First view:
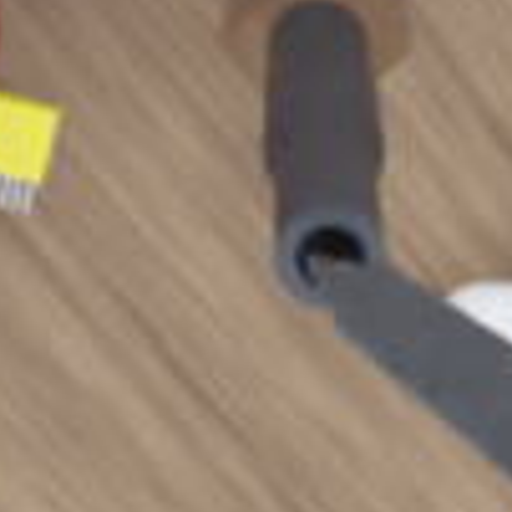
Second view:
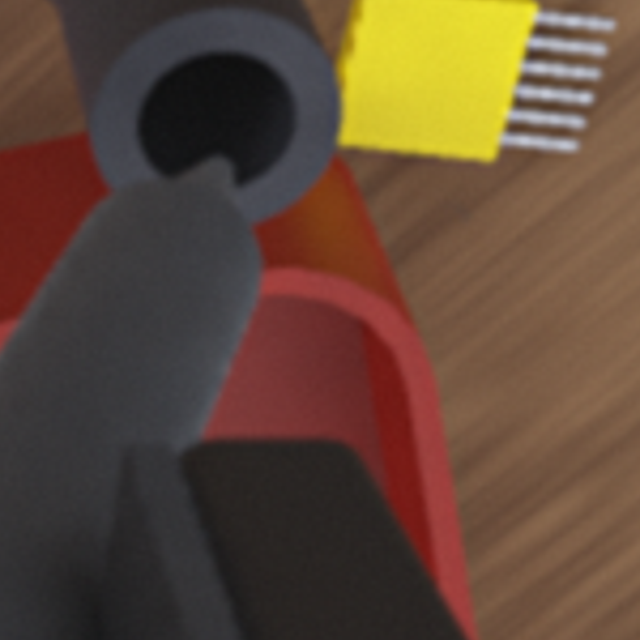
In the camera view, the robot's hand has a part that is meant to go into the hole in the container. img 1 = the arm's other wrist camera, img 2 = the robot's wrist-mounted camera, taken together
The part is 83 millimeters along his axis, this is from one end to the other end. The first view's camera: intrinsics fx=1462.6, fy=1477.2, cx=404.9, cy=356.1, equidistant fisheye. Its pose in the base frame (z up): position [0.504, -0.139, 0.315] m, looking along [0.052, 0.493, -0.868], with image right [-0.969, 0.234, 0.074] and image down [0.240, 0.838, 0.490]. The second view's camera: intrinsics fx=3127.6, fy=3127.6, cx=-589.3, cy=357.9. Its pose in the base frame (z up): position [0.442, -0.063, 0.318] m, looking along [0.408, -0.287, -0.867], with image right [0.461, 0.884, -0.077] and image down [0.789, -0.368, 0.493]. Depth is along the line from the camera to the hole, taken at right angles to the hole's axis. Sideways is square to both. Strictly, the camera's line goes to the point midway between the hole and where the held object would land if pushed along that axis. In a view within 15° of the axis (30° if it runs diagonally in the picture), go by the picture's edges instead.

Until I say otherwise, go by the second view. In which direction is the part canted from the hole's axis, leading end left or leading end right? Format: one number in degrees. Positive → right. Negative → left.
10
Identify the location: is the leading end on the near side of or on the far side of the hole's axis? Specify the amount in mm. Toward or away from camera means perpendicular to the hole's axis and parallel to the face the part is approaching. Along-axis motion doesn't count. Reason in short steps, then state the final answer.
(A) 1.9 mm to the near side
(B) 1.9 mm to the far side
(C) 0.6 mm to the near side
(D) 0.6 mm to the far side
The second view: leading end at (219, 168), hole at (216, 122)
The first view: leading end at (313, 261), hole at (331, 258)
Let g be the gap along the axis, d the offset away from the second view's camera, and s the offset to the right in the second view
s ≈ -0.6 mm
In the second view it looks 2.3 mm out along the axis: 0.45 g + 0.89 d = 2.3
In the first view it looks -2.0 mm across the axis (right is positive): -0.99 d + 0.13 s = -2.0
Solving: g = 1.3 mm, d = 1.9 mm
=> B
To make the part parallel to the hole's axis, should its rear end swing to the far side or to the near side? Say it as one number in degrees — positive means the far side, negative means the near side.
18
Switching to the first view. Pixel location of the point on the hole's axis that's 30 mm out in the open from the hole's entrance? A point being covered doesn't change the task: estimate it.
(340, 395)
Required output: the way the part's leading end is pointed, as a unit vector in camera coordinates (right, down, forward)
[-0.34, -0.26, 0.91]
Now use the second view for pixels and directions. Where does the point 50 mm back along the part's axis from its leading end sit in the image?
(68, 455)
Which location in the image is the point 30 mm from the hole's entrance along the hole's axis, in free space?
(316, 412)
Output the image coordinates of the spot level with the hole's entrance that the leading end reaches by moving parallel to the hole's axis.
(215, 157)
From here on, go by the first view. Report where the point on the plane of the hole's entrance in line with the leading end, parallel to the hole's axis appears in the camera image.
(313, 256)
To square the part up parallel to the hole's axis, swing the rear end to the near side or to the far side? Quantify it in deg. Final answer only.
far side, 13°
